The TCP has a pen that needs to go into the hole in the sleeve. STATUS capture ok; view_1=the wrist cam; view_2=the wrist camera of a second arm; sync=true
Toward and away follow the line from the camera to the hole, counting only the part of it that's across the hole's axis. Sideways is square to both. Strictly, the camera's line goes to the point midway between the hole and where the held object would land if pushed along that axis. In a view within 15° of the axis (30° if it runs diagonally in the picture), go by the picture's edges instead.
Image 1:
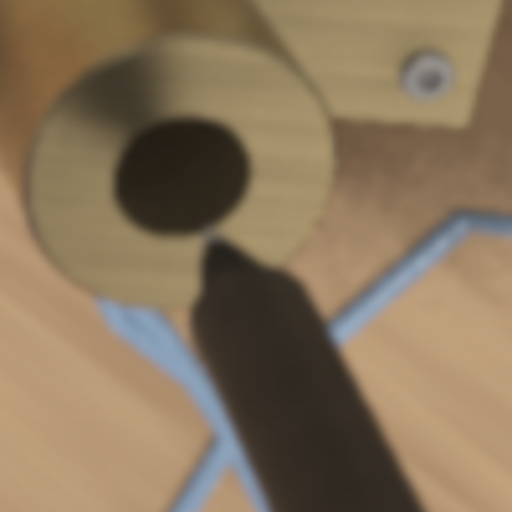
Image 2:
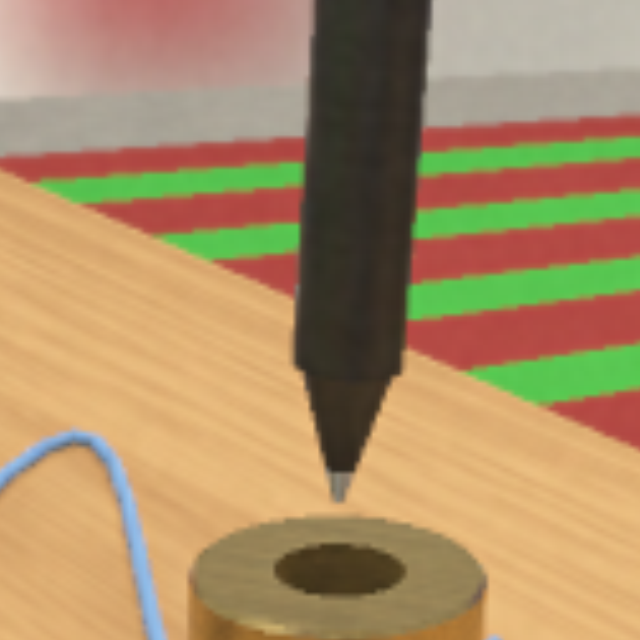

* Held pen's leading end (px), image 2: (338, 500)
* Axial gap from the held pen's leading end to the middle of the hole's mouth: 4 mm
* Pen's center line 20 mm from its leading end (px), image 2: (359, 204)
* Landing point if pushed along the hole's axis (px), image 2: (336, 560)
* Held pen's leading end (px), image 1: (209, 232)
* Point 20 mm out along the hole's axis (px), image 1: (284, 355)
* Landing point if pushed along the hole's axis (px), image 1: (189, 197)
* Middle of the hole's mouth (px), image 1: (181, 177)
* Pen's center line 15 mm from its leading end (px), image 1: (278, 373)
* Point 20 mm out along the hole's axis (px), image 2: (349, 277)
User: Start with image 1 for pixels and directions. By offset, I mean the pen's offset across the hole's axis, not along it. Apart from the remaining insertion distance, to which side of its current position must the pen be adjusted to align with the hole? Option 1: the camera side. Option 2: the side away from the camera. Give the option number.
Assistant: 1
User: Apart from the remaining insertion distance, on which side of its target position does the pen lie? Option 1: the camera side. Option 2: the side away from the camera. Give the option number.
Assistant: 2
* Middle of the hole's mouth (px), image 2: (340, 569)
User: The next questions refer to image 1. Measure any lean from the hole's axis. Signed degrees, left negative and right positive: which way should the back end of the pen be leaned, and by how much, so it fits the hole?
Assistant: +2.1°
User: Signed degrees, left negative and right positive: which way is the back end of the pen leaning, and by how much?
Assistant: -2.1°
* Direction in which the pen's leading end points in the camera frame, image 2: [-0.13, 0.94, 0.32]
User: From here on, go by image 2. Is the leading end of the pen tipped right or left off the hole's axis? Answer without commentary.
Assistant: Left
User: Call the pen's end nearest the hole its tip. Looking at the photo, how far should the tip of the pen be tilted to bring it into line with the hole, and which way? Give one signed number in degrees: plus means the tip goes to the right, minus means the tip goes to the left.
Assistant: 2.1°
